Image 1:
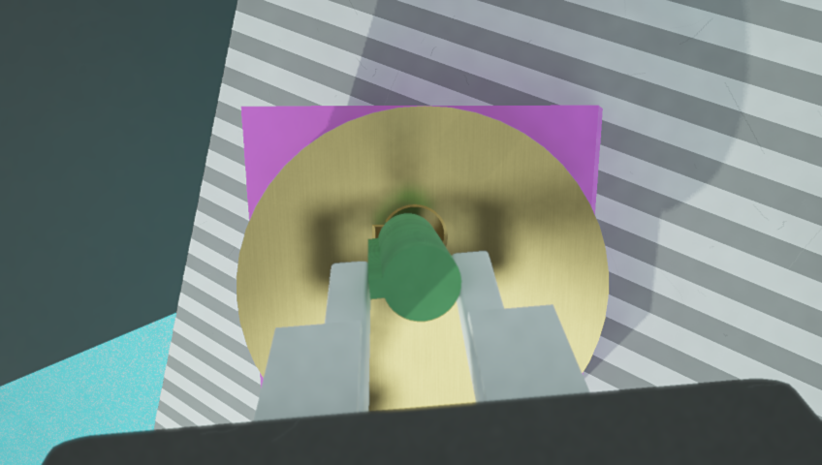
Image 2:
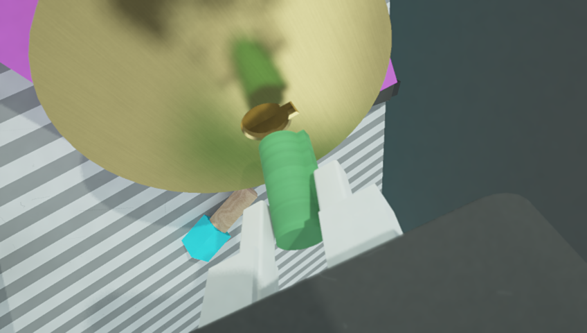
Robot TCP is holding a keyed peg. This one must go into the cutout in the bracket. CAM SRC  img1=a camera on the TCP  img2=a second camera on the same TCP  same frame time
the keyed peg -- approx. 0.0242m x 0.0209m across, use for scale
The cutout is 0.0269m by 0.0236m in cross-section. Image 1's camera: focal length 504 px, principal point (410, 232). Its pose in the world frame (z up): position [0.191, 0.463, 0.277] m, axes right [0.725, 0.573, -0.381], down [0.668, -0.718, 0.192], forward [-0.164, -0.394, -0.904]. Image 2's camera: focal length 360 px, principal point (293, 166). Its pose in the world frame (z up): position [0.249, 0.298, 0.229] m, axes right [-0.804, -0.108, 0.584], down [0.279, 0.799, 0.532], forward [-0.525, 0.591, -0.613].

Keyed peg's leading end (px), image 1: (407, 242)

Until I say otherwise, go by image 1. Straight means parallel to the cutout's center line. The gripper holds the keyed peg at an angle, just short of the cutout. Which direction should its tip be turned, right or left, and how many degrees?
Right, 4 degrees

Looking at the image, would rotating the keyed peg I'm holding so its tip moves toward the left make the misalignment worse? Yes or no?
Yes
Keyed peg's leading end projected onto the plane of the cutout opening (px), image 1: (406, 233)
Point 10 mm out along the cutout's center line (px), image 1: (415, 243)
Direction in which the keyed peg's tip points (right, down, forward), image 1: [-0.09, -0.21, 0.97]
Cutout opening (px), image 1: (414, 237)
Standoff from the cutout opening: 1.57 cm
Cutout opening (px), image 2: (266, 122)
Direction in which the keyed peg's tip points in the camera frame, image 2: [-0.20, -0.80, 0.57]

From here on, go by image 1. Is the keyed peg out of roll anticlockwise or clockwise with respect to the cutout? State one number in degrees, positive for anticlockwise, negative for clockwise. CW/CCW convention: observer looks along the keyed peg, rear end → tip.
4

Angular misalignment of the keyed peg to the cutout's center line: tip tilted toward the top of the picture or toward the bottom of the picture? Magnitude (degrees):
0 degrees
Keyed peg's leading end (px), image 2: (280, 145)
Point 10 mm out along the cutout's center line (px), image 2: (271, 137)
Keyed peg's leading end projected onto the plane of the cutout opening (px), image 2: (273, 121)

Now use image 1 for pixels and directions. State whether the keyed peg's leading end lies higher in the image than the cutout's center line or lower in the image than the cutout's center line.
Higher

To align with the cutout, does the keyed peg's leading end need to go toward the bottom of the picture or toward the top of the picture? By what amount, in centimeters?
Down, 0.16 cm
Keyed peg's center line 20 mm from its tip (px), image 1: (412, 257)
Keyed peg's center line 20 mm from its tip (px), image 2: (288, 180)

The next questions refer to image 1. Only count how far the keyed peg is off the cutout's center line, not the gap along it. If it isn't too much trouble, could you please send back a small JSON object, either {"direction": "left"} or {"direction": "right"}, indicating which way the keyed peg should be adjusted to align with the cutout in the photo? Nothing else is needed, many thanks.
{"direction": "right"}
